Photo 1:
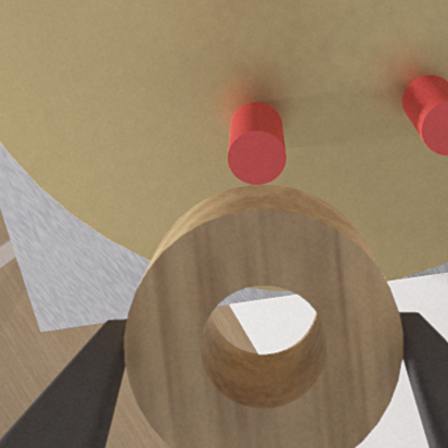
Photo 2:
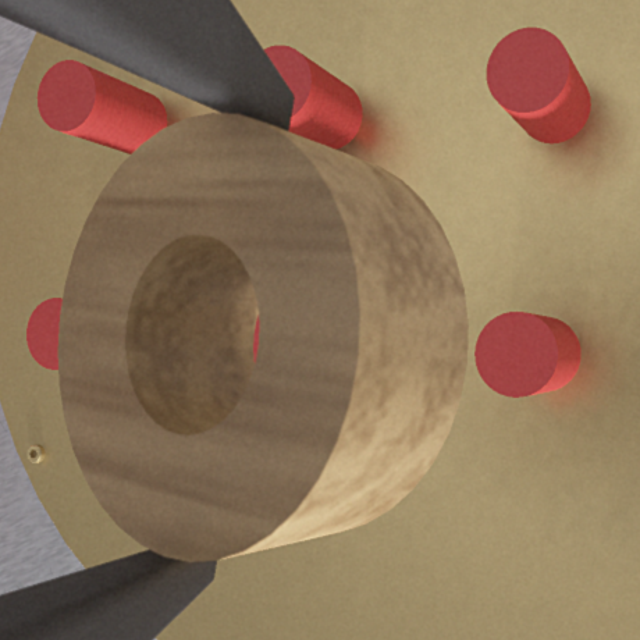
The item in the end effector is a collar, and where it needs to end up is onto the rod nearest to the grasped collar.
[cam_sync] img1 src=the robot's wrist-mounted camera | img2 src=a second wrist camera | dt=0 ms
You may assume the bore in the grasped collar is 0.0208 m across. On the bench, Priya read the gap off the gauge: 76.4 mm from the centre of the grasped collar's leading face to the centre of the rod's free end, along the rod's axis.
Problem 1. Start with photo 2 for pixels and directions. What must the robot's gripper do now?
Tilt the collar's back end 2.3° toward the bottom of the picture and 14.1° toward the viewer, pivoting on its leading end. Move the collar 1.8 mm toward the bottom of the picture and 4.8 mm toward the viewer. Then push it straight on.
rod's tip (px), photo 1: x=256, y=158
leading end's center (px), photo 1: x=263, y=301
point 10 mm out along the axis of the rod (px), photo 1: x=257, y=172
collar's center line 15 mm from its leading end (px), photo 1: x=263, y=338
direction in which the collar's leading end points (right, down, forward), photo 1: [0.00, -0.06, 1.00]
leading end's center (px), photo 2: x=312, y=342
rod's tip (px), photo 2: x=515, y=354
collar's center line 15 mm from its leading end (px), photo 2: x=212, y=335
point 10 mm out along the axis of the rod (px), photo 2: x=502, y=354
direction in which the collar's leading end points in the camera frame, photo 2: [0.49, 0.06, 0.87]
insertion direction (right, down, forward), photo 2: [0.27, 0.02, 0.96]
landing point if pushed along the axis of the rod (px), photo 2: x=494, y=346
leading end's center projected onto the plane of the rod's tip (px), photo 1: x=259, y=143
